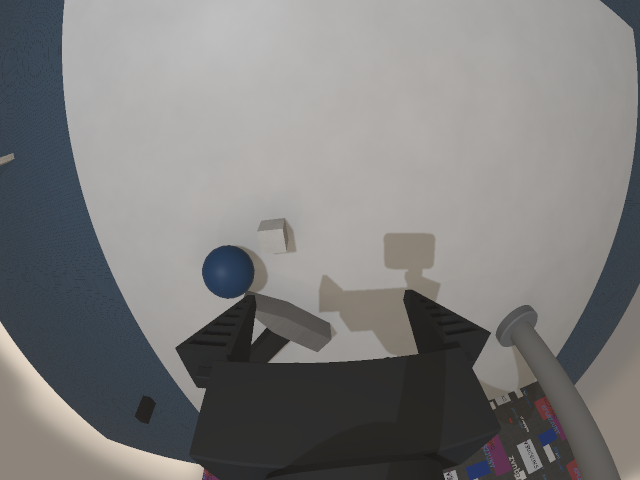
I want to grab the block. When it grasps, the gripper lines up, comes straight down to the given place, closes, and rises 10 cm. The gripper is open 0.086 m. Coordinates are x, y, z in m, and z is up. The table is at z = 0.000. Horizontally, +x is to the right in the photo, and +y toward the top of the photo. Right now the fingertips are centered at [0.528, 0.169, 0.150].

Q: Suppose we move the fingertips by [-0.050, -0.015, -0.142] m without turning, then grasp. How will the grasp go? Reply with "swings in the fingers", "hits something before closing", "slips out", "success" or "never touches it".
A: success

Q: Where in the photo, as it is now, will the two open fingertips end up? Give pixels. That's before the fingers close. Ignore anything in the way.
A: [234, 225] and [314, 223]

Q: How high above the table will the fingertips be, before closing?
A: 0.008 m
